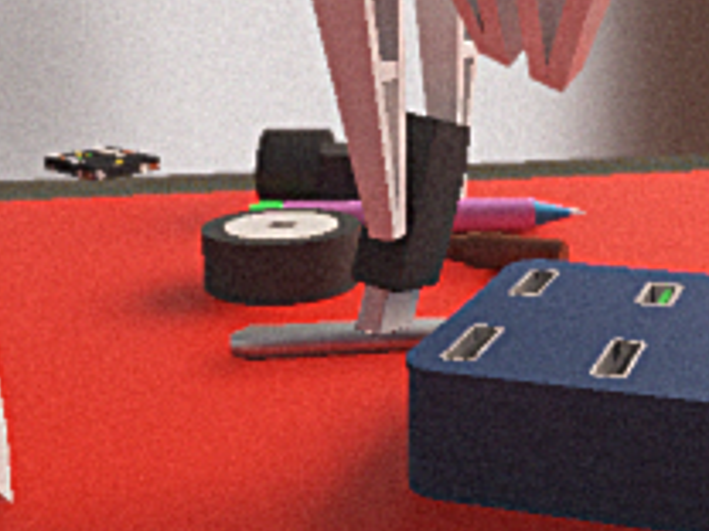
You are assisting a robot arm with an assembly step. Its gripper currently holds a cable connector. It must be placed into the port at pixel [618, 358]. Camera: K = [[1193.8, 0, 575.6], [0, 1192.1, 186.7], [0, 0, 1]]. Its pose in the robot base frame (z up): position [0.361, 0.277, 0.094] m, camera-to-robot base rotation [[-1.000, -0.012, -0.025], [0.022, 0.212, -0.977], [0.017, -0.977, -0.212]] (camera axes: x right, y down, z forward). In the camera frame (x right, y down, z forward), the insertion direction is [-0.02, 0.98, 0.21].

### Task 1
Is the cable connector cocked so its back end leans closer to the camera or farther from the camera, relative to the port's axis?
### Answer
farther

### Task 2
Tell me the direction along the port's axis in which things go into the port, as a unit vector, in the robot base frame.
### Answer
[0.00, 0.00, -1.00]

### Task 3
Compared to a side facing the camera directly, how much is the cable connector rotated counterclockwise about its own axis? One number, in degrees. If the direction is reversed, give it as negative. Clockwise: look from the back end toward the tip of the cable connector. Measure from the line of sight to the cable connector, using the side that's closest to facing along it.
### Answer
-19.8

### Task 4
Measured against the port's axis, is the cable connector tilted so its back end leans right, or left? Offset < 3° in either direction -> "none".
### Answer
right

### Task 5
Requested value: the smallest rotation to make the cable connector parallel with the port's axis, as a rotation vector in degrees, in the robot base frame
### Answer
[-10, 13, 0]

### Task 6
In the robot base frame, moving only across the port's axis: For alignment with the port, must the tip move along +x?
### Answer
no

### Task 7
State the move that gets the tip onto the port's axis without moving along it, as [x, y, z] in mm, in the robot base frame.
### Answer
[-40.3, 7.3, 0.0]

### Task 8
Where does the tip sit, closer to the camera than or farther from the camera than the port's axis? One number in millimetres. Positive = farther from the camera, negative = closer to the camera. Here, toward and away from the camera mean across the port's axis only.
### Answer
9

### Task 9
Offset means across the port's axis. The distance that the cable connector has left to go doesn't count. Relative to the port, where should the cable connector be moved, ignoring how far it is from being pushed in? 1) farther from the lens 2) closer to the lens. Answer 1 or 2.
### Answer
2

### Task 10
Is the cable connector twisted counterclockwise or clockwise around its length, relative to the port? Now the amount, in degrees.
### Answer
0.0°

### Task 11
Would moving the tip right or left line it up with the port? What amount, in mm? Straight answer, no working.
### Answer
40 mm right
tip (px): [384, 327]
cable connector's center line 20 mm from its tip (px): [411, 216]
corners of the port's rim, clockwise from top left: [615, 340], [643, 342], [622, 377], [592, 374]
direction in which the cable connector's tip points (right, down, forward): [-0.24, 0.97, 0.03]
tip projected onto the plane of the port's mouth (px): [384, 341]
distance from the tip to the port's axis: 41 mm
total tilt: 16.6°
